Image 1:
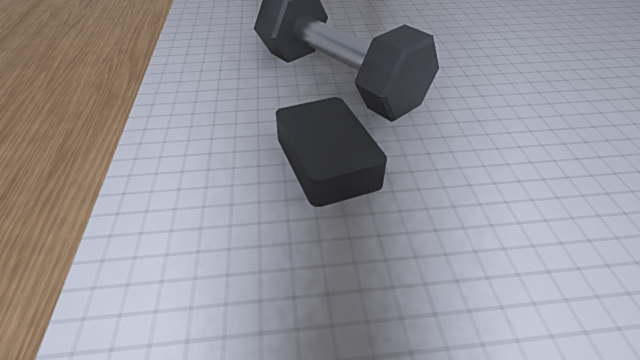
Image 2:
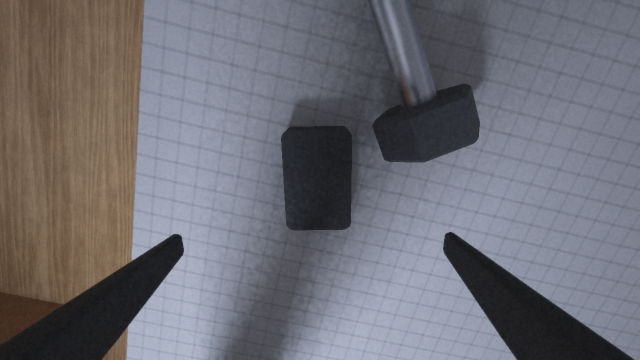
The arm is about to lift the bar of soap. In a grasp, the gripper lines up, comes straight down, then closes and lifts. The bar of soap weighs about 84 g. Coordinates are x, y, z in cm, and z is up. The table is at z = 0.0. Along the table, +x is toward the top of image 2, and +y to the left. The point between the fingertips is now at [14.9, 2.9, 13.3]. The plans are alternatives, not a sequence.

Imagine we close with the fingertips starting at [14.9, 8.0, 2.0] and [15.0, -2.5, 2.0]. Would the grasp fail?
No

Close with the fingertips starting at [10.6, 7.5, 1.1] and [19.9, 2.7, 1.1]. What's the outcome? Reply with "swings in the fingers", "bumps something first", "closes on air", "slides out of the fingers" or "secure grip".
slides out of the fingers

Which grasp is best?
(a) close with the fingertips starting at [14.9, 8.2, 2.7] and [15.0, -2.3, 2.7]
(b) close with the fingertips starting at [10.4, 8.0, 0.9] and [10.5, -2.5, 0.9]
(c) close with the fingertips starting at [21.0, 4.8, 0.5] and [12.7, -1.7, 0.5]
(b)

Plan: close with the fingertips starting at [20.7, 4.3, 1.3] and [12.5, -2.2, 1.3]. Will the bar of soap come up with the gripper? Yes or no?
No

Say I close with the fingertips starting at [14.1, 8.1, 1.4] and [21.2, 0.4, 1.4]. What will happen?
It slips out as the fingers close.

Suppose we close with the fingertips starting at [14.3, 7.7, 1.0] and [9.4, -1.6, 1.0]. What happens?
It's held firmly, and lifts cleanly.

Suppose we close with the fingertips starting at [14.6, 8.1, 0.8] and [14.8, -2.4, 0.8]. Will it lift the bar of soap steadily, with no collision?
Yes.

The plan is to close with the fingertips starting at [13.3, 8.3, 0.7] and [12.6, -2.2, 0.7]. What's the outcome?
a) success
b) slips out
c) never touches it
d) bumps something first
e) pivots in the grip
a
